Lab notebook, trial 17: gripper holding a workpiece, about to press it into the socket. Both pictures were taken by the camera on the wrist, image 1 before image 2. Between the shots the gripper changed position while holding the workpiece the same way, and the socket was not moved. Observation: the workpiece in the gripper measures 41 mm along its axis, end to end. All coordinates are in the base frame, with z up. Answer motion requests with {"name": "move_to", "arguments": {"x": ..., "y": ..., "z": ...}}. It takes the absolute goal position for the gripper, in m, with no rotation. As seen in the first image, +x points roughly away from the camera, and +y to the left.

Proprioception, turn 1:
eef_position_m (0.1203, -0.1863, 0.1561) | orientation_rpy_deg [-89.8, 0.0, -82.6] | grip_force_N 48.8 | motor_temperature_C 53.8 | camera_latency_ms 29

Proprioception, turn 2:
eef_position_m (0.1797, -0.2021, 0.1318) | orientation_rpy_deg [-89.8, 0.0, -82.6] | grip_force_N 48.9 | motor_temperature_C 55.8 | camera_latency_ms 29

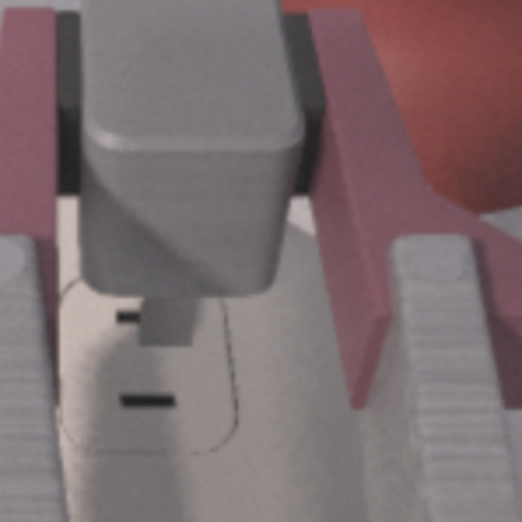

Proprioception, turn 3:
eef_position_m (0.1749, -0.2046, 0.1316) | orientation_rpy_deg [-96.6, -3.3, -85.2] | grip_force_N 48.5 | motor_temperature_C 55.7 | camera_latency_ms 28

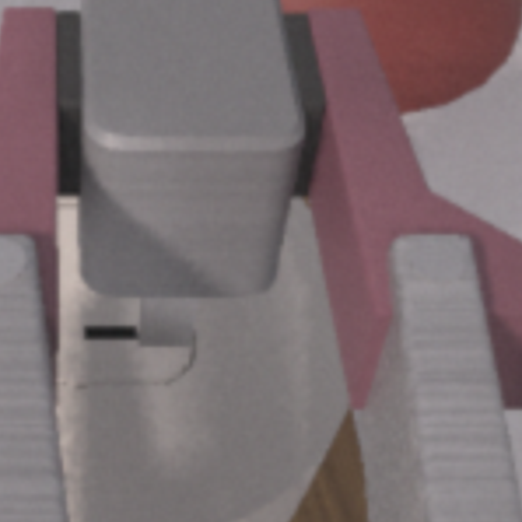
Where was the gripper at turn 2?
(0.1797, -0.2021, 0.1318)

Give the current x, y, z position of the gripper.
(0.1749, -0.2046, 0.1316)

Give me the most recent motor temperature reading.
55.7 C
